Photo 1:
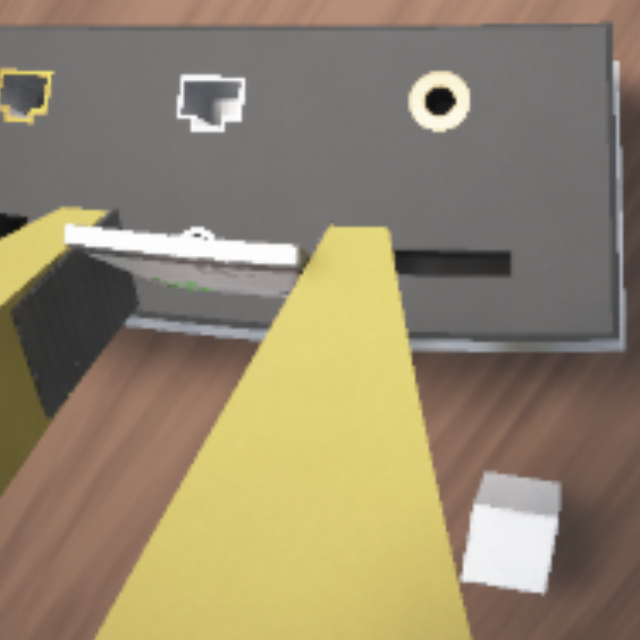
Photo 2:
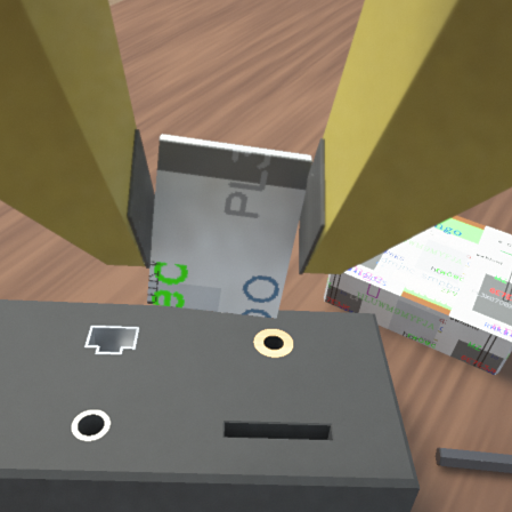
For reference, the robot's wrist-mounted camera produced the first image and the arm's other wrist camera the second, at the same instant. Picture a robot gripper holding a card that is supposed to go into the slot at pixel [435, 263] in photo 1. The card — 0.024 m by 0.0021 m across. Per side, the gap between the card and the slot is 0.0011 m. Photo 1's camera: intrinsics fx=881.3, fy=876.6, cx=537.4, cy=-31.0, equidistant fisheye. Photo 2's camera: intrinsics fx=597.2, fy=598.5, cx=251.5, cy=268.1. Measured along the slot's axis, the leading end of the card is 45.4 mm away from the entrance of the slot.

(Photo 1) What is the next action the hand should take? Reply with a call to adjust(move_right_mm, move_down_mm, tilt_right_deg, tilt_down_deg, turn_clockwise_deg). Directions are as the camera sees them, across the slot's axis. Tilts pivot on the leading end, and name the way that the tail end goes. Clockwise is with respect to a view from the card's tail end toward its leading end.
adjust(16.6, -7.5, -6, 4, 0)
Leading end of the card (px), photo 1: (255, 287)
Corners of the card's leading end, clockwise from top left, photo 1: (169, 271), (347, 285), (346, 301), (167, 286)
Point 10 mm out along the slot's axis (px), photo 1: (426, 258)
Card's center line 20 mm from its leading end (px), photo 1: (211, 264)
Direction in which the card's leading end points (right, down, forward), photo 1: [-0.06, 0.46, 0.89]
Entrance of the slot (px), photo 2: (278, 430)
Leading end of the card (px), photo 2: (212, 308)
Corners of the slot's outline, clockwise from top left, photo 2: (224, 421), (331, 424), (333, 439), (224, 436)
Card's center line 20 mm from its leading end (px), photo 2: (226, 214)
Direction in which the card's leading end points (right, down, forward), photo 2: [-0.16, 0.82, 0.55]
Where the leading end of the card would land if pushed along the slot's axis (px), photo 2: (208, 454)
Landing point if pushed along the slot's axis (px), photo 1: (342, 301)
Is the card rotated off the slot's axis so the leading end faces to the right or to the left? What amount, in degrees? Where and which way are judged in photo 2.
5° left
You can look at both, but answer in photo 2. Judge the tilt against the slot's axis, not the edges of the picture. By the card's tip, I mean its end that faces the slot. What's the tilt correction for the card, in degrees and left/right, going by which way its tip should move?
5° right
